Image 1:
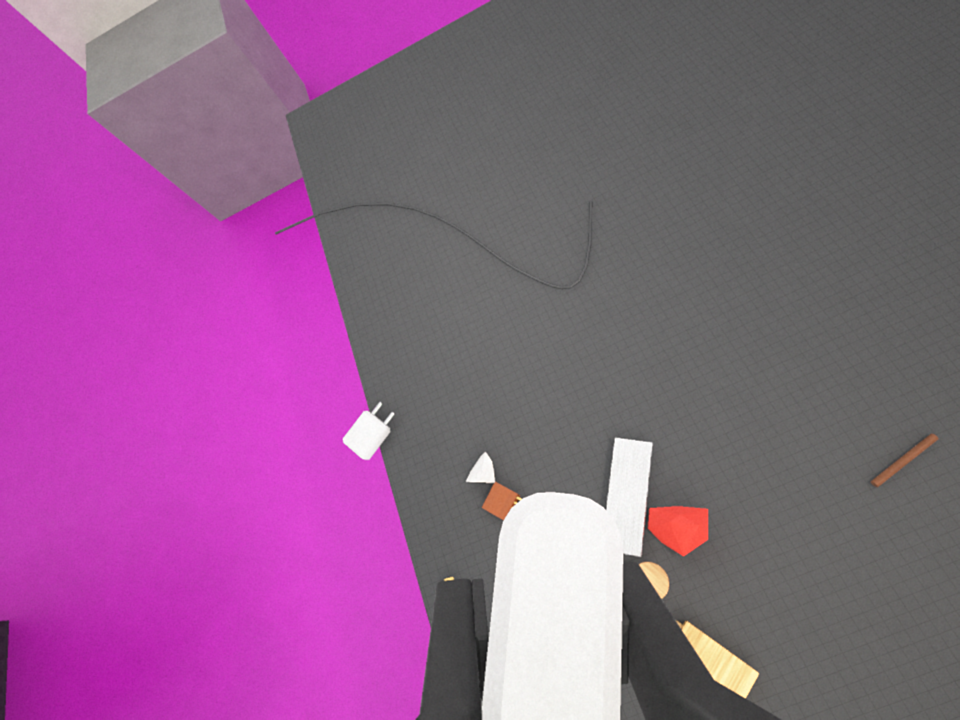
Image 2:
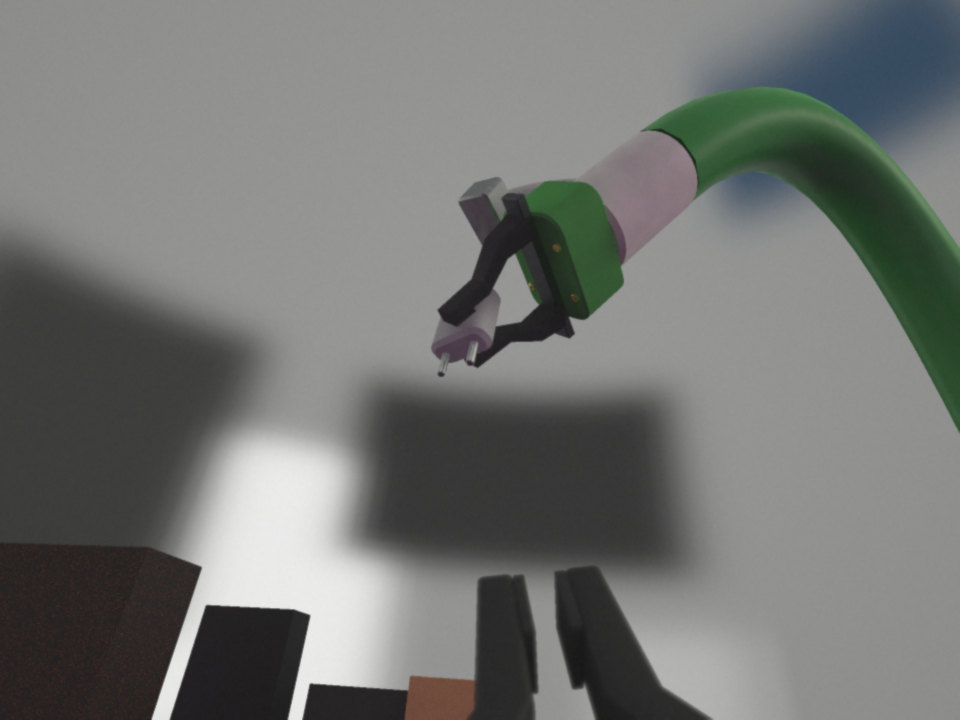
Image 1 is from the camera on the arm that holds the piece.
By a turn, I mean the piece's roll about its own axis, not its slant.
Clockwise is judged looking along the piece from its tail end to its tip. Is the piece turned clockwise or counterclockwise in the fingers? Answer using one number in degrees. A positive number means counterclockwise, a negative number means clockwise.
-12
